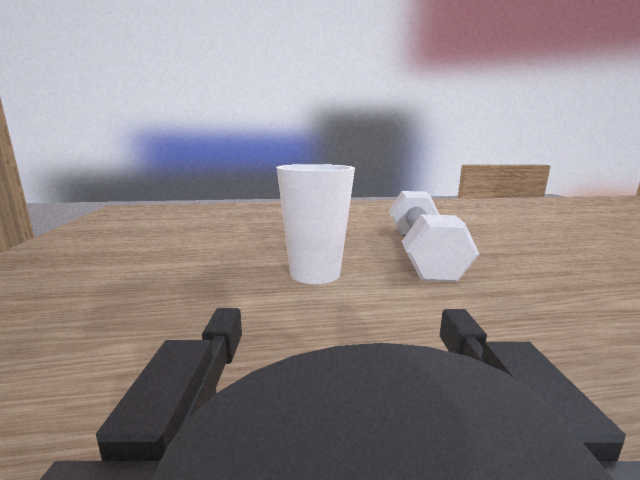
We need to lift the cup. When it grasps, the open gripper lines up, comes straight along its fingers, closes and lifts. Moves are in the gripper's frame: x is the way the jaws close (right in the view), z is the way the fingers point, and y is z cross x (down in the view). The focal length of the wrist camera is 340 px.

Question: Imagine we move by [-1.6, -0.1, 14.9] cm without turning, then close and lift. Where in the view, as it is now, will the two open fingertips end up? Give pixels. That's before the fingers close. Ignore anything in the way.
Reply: [261, 224] and [357, 225]

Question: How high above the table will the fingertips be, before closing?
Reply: 4.5 cm

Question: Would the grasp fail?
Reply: No.
